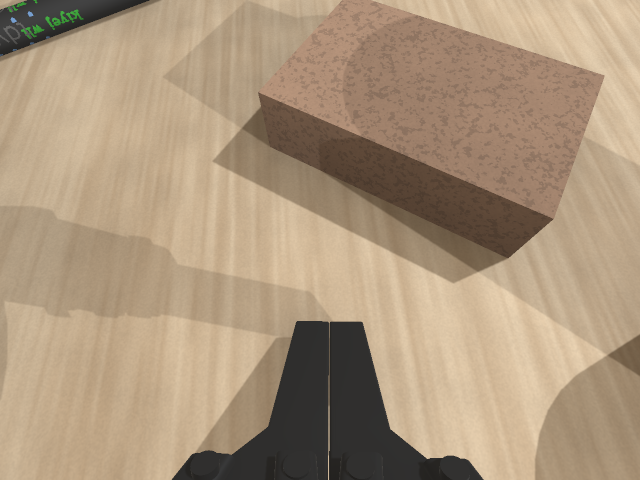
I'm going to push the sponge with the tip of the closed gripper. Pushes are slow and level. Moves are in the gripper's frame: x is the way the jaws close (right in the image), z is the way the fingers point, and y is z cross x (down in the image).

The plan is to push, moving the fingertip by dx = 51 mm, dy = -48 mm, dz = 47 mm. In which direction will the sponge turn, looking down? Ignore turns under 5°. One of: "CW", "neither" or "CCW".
CCW
